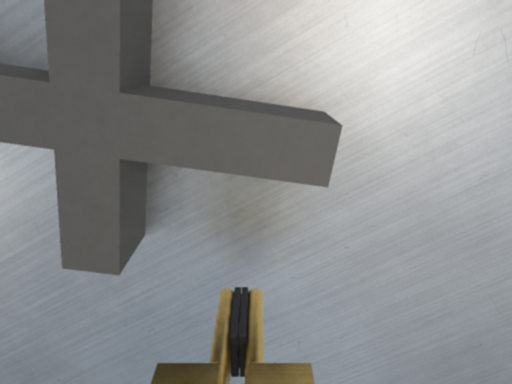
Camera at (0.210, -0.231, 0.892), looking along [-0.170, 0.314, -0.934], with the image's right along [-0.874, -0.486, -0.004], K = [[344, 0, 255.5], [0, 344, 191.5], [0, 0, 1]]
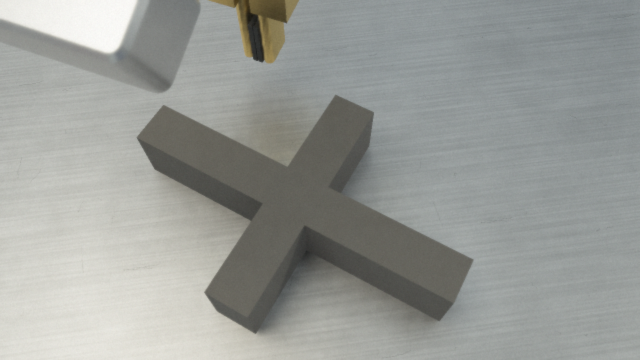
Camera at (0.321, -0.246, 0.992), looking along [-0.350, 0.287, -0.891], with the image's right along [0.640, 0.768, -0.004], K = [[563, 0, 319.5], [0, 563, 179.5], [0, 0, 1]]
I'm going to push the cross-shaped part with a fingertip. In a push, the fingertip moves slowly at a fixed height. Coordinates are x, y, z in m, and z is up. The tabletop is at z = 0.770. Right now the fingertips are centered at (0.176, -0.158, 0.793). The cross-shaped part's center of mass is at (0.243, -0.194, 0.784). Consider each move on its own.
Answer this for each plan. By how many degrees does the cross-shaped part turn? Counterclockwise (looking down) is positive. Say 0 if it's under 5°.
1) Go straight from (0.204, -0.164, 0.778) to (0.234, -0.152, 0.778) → -20
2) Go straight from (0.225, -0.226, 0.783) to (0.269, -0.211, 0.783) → 30
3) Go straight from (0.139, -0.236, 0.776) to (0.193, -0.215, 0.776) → 0
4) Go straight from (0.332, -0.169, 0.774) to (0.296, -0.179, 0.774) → 0
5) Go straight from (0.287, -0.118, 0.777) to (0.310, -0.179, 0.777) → -18
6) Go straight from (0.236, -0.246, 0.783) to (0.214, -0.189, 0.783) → -28
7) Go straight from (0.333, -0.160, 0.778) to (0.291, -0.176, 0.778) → 0
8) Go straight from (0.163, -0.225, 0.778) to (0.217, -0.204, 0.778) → 0
